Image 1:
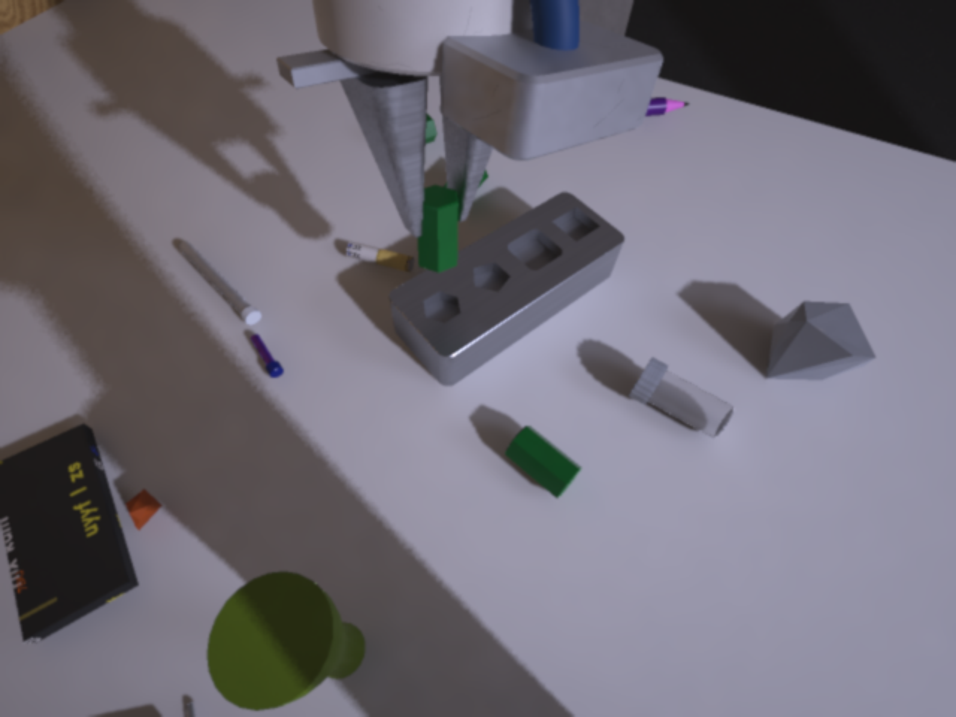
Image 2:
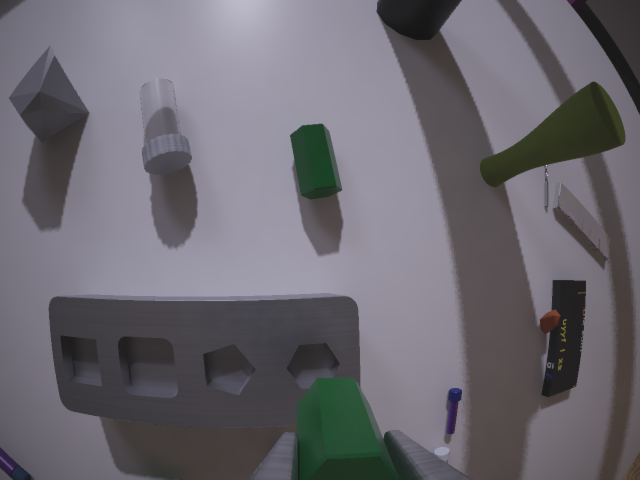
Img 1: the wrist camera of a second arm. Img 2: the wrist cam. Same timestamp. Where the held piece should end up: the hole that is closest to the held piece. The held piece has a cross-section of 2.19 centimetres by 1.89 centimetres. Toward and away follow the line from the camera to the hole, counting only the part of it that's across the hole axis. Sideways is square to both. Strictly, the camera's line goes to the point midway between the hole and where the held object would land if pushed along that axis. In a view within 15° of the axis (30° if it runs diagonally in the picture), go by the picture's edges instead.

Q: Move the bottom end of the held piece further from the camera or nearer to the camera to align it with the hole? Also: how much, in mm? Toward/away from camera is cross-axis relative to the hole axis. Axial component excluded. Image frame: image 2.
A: 2 mm nearer

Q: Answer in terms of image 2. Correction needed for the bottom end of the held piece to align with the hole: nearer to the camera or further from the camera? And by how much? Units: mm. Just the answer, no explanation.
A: 2 mm nearer

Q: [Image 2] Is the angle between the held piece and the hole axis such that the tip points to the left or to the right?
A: right

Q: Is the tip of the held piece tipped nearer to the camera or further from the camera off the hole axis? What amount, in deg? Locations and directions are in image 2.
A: 4.7 degrees nearer

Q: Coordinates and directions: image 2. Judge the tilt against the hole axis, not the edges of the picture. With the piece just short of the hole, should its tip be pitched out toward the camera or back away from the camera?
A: Back away from the camera

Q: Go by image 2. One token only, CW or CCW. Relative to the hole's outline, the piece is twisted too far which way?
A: CW

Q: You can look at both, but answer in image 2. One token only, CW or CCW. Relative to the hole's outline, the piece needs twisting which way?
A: CCW
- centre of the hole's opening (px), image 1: (442, 306)
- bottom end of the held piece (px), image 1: (437, 260)
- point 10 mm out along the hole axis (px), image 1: (441, 295)
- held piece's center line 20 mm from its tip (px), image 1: (436, 225)
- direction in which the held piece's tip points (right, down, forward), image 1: [-0.04, 0.68, 0.73]
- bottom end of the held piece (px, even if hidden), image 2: (333, 403)
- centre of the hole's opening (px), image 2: (313, 366)
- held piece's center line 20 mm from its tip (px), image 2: (341, 443)
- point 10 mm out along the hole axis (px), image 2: (317, 373)
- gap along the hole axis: 36 mm
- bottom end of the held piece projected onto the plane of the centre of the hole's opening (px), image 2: (314, 371)
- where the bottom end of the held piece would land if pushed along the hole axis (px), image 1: (439, 304)

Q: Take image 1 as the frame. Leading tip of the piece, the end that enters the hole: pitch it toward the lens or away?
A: Away

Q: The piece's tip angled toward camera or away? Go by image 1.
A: toward
